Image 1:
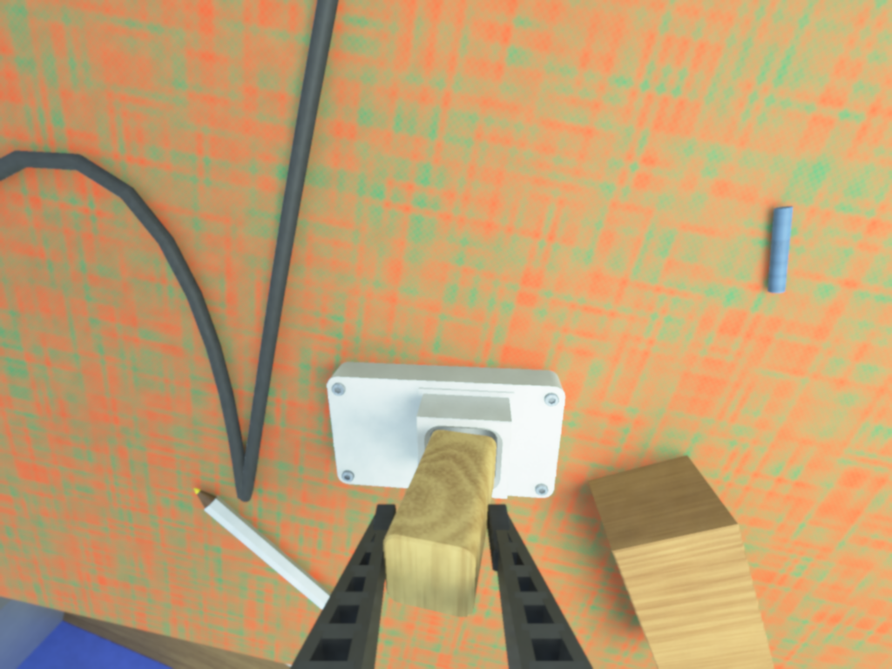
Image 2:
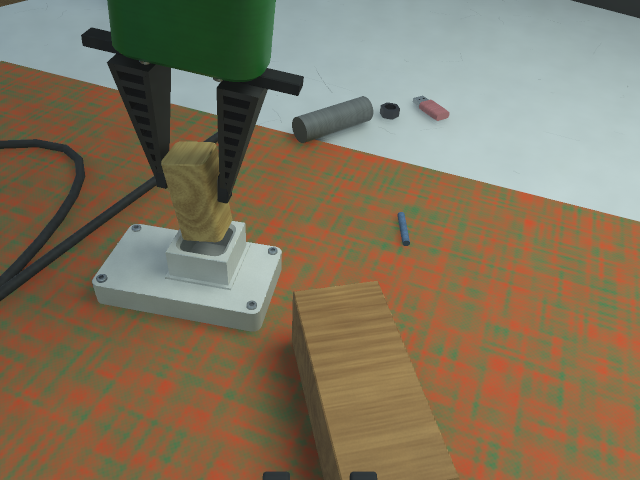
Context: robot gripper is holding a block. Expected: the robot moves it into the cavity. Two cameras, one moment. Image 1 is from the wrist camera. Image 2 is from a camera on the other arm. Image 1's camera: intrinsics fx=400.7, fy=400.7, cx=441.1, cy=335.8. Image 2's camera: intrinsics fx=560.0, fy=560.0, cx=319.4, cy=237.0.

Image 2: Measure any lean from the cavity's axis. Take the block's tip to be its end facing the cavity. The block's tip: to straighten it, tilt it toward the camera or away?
Away, by 4.2°.
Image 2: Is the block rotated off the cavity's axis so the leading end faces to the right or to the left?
Right
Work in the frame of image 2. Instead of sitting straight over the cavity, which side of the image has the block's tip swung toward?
Right
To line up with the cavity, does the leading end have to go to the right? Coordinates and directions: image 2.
No
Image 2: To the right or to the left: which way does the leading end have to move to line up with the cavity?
Left
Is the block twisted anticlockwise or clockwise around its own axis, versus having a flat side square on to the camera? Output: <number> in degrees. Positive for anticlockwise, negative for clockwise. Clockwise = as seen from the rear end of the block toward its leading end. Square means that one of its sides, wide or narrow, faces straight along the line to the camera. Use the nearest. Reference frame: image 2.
-28.4
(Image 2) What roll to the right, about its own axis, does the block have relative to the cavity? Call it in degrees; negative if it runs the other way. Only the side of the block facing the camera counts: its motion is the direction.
-0.2
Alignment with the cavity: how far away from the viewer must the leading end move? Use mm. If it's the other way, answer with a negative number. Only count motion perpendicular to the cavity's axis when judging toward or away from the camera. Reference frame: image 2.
-2.6
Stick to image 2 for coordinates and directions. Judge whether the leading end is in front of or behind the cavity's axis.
Behind
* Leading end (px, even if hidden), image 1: (463, 459)
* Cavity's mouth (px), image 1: (462, 459)
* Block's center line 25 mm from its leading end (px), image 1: (449, 506)
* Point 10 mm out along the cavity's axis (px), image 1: (461, 476)
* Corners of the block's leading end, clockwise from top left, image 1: (433, 429), (495, 437), (492, 489), (433, 479)
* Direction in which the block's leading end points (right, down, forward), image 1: [0.23, -0.33, 0.92]
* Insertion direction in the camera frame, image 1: [0.10, -0.36, 0.93]
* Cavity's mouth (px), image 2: (206, 236)
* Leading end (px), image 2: (208, 229)
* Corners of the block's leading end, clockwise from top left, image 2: (196, 216), (233, 218), (220, 242), (182, 240)
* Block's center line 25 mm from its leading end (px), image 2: (199, 193)
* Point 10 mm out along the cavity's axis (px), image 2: (205, 223)
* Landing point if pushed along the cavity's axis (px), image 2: (208, 233)
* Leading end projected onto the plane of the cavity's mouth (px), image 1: (463, 453)
